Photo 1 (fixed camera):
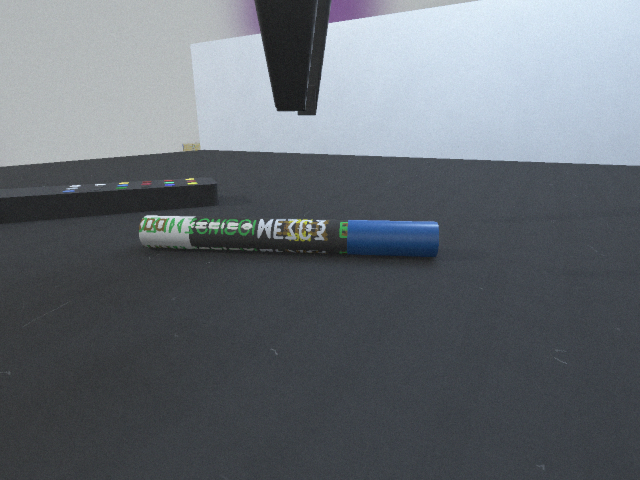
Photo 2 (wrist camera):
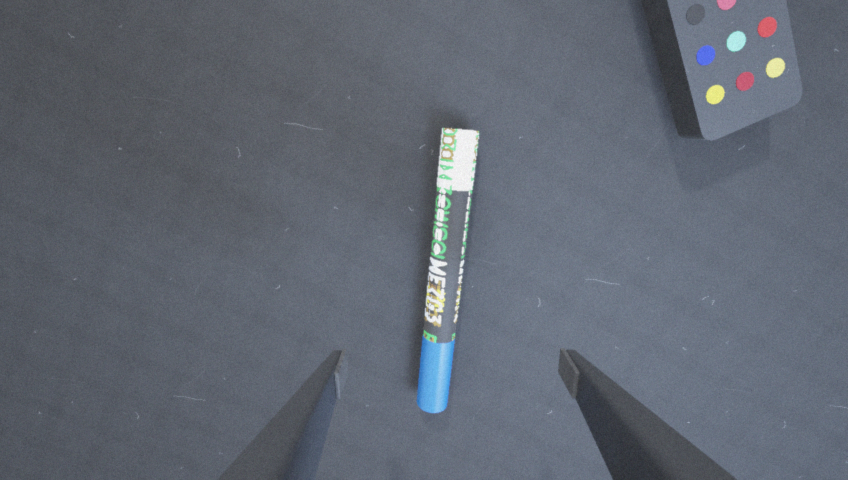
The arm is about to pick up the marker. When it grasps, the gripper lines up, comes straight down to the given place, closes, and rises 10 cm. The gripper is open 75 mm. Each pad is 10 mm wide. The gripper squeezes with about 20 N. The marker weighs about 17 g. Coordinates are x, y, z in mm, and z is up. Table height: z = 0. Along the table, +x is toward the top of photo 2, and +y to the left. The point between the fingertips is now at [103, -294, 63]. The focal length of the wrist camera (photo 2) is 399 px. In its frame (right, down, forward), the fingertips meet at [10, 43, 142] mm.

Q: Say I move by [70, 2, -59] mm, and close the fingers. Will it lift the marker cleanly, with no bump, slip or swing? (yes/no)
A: yes
